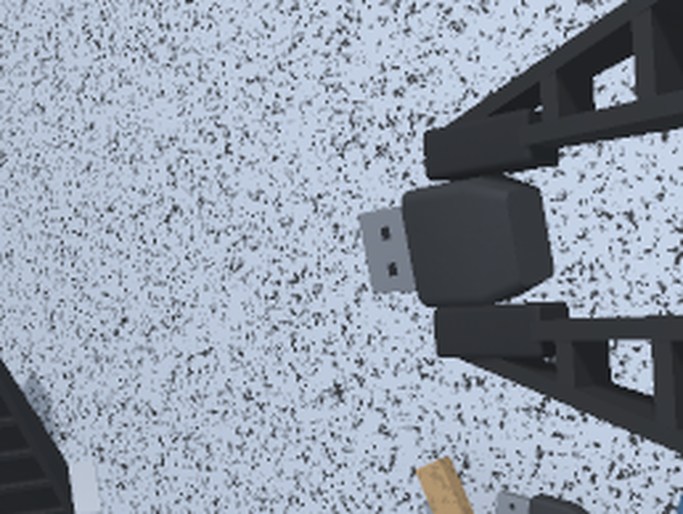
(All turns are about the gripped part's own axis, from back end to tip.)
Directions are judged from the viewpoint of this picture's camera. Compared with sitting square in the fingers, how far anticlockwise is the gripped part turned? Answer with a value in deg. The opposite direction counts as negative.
10
